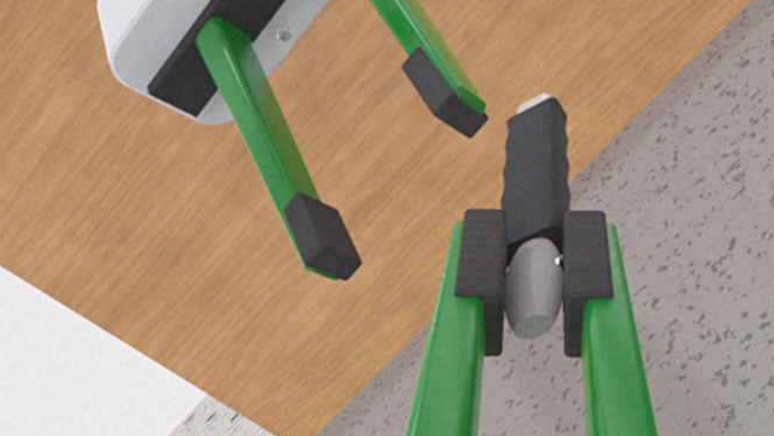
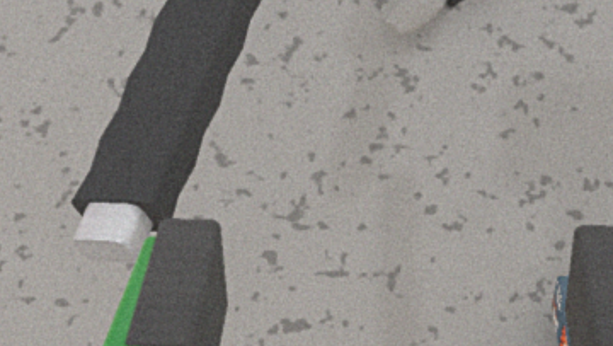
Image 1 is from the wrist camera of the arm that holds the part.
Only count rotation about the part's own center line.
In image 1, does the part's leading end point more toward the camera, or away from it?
Away
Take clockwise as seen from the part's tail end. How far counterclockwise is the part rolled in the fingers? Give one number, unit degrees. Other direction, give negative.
31
